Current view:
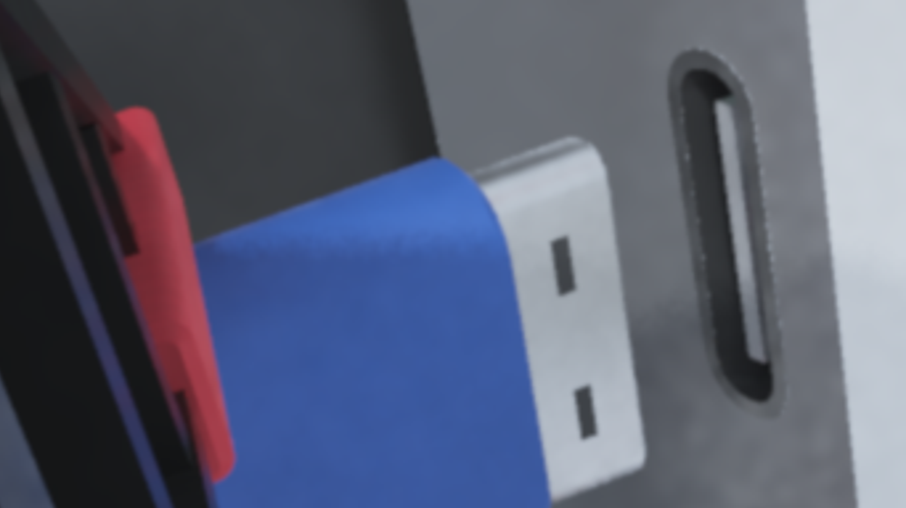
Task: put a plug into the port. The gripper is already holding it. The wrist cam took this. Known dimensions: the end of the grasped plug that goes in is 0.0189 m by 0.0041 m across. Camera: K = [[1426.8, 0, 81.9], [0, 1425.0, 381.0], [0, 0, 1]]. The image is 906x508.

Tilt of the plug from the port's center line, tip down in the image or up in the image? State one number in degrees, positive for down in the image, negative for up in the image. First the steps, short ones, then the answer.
Tip at (607, 308)
20 mm back along its center line: (253, 442)
If it were straight, that would be at (259, 456)
The difference has a component of 15.4 px up in the image
At about 19.97 px/mm, that's 15.4 / 19.97 = 0.8 mm
Its tail end leans asin(0.8 / 20) = 2° that way, so its tip points down in the image
=> 2

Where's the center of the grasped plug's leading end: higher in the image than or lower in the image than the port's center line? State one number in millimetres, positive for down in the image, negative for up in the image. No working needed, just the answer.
0.7

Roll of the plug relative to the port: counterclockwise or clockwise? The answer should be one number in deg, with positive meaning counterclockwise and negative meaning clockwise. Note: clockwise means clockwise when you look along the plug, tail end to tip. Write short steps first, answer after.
Across its tip, its midline runs from (583, 137) to (629, 462)
Matched to the port, that would run from (583, 137) to (629, 462)
So it's rolled about 0°
=> 0

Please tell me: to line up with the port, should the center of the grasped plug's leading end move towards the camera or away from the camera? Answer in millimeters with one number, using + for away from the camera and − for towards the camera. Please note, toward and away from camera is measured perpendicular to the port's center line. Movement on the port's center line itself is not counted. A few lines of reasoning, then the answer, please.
Tip at (607, 308), port at (728, 242)
Gap along the axis ≈ 8.5 mm
Pushed straight in, it lands at (747, 248)
Its miss has a component of 15.0 px towards the camera
Scale that way ≈ 10.91 px/mm
Offset = 15.0 / 10.91 = 1.4 mm
=> 1.4

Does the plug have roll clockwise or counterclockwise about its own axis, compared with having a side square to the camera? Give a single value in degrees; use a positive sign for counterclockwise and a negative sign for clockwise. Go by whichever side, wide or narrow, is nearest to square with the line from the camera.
-28

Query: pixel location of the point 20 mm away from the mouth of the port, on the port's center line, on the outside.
(396, 382)
